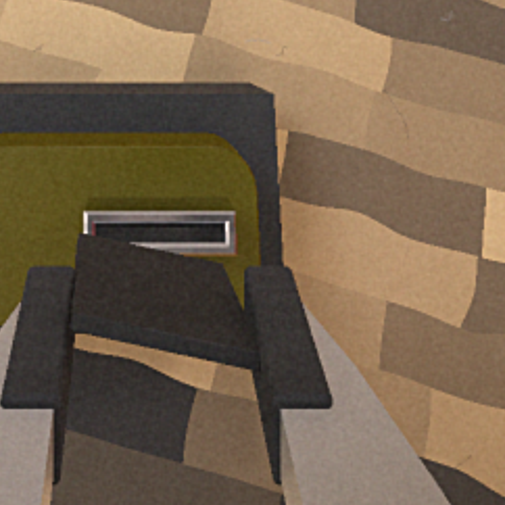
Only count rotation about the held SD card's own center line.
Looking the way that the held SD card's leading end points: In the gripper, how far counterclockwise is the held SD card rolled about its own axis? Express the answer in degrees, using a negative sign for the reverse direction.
-12
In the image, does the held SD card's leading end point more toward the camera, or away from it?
away
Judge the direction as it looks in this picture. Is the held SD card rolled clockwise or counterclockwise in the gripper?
clockwise
